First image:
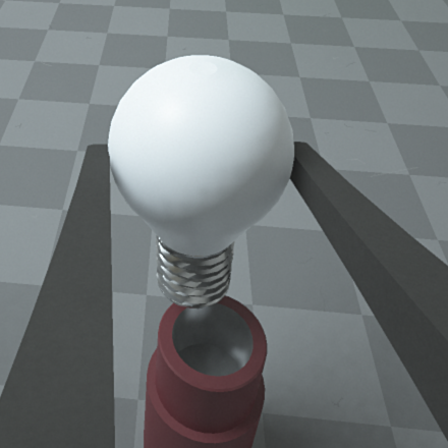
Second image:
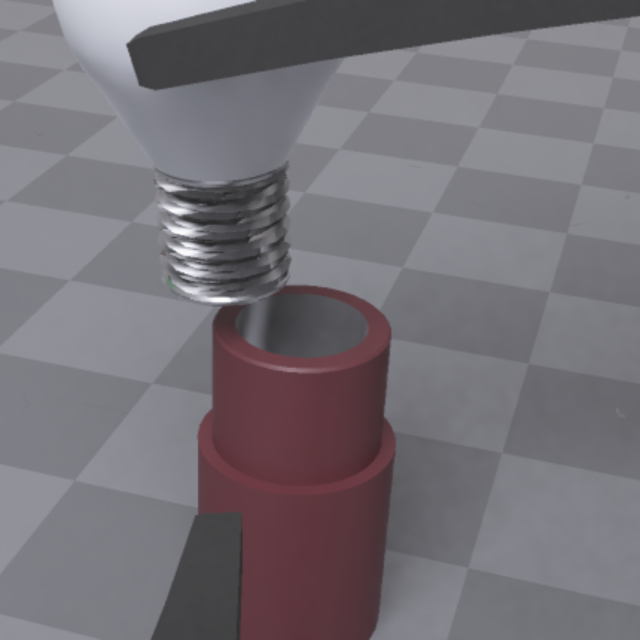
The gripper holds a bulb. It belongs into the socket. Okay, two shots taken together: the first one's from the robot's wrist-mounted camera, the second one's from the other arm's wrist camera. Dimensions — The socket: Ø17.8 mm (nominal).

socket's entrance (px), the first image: [212, 337]
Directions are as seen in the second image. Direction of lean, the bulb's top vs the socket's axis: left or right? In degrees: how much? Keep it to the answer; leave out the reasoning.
3° left
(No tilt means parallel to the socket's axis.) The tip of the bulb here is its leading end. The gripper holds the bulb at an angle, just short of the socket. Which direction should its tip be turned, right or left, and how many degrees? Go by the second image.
Left, 3 degrees
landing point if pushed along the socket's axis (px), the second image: [226, 328]
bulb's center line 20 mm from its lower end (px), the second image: [218, 129]
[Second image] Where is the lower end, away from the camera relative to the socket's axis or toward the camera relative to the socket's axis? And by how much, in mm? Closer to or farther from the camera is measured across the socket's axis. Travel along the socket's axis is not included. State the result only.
1.9 mm toward
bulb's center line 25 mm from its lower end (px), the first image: [197, 197]
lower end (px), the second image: [227, 277]
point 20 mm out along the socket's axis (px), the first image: [221, 279]
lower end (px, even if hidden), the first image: [193, 279]
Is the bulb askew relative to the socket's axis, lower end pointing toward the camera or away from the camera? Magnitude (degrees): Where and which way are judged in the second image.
1° away
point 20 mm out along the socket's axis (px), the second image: [308, 183]
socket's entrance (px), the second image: [302, 324]
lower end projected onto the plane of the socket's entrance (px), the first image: [190, 300]
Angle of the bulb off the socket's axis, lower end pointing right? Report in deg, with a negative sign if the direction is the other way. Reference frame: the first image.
3
